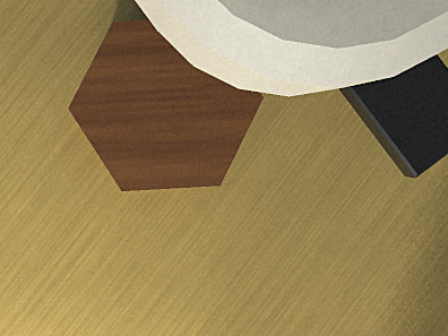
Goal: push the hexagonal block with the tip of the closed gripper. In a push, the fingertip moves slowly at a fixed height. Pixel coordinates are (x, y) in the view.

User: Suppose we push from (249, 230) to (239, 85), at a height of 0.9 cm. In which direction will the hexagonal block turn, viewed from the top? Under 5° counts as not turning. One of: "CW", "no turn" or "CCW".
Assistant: CCW

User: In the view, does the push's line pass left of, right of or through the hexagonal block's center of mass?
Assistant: Right of it

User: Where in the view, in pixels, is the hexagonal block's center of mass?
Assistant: (163, 106)

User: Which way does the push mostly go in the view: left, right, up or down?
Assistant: up
